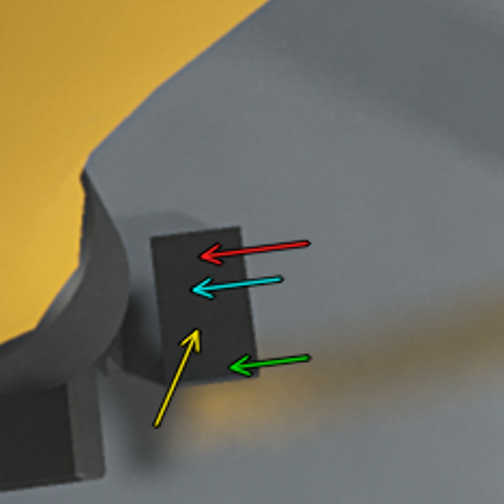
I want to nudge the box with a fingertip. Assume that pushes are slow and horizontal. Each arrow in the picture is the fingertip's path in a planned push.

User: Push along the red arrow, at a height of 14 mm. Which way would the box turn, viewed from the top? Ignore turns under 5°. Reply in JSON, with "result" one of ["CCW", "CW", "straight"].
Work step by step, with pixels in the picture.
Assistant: The push goes from (307, 243) to (202, 256).
In the picture, it goes mostly left.
The center of mass is at (205, 308).
The push's line passes above the center of mass.
Pushing left, above the center of mass, turns it counterclockwise.
Answer: {"result": "CCW"}
